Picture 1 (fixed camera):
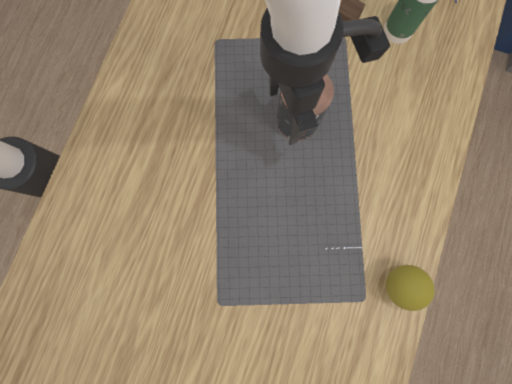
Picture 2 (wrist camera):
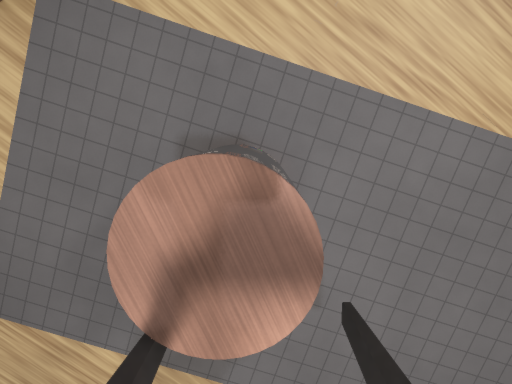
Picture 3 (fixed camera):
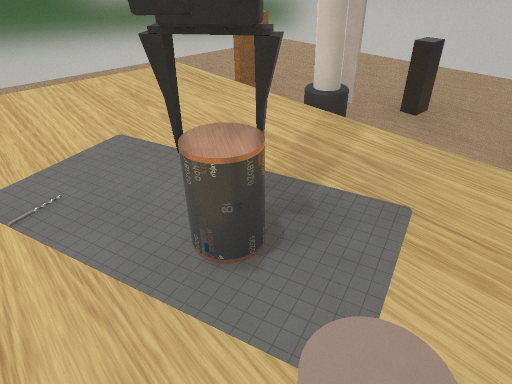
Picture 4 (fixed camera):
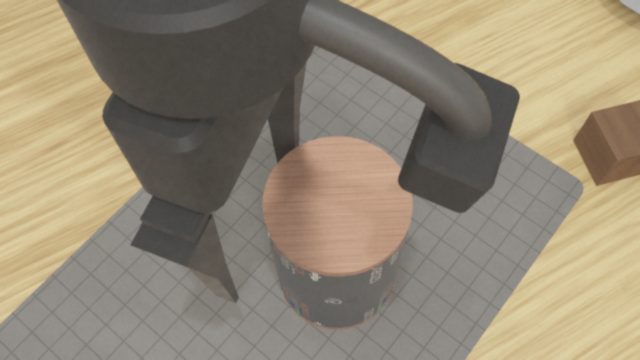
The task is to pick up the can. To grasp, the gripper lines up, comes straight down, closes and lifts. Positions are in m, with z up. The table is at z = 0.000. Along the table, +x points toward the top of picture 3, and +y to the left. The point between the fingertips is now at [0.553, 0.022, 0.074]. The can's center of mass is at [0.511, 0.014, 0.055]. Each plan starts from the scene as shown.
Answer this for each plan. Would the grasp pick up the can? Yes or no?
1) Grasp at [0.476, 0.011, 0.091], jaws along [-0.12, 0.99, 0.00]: No
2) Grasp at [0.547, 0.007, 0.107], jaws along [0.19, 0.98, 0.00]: No
